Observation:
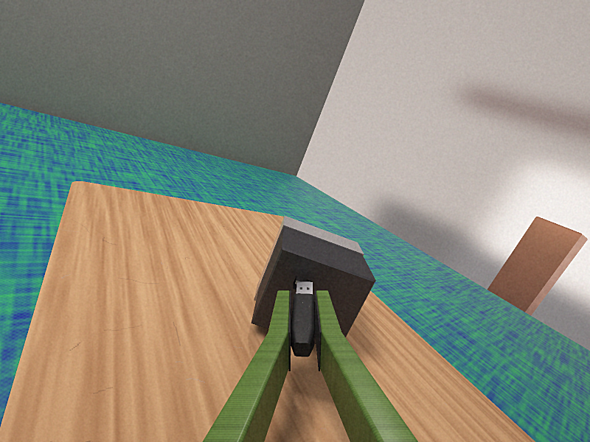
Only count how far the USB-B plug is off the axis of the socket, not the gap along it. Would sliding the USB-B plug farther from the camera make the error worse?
No
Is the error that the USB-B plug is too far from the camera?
No
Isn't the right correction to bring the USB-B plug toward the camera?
No
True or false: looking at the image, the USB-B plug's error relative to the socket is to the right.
True
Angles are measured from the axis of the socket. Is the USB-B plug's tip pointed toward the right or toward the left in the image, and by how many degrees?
Toward the right, 4°
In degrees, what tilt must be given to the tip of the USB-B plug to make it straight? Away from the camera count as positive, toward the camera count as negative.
+8°
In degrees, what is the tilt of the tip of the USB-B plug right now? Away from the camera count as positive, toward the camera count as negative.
-8°
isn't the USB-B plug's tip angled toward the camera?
yes
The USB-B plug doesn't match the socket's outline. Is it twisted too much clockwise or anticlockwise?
anticlockwise
